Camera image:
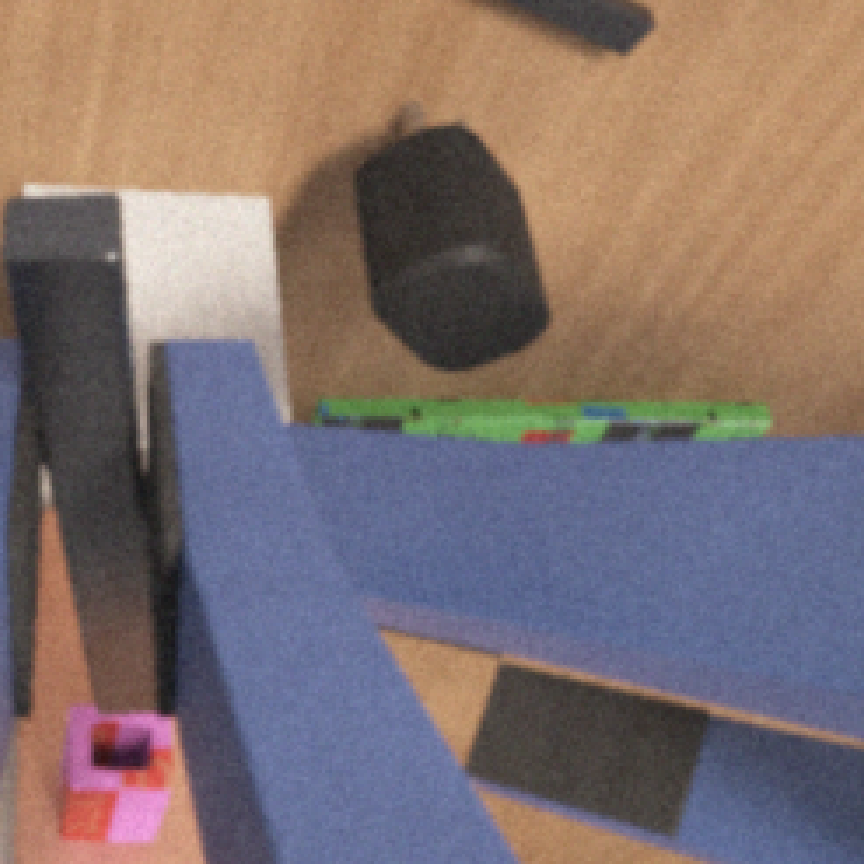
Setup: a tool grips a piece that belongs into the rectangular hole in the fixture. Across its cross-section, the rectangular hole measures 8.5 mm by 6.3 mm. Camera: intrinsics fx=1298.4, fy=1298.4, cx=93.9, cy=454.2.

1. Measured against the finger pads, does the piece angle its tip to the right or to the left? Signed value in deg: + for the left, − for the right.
-4
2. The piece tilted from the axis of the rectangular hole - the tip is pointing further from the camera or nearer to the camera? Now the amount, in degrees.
4° further
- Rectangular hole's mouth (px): (120, 745)
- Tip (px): (128, 692)
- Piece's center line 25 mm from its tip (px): (116, 606)
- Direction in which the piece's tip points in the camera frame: [0.08, 0.52, 0.85]
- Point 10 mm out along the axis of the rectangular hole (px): (127, 717)
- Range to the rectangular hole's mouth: 17.9 cm
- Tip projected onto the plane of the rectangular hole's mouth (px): (116, 745)
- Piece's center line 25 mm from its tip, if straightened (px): (150, 599)
